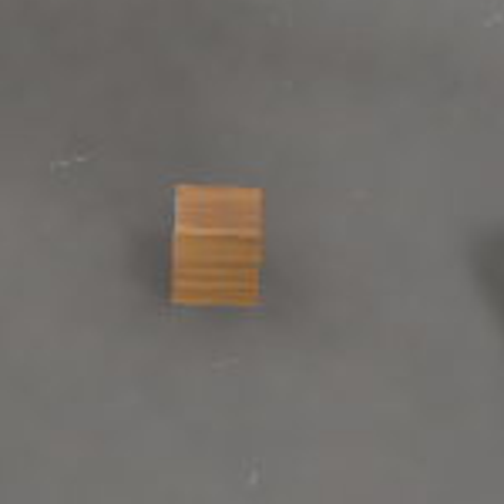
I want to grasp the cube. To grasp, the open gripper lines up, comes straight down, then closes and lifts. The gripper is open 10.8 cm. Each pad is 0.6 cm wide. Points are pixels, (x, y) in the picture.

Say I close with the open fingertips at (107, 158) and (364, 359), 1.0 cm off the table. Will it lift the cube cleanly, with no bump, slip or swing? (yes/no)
yes
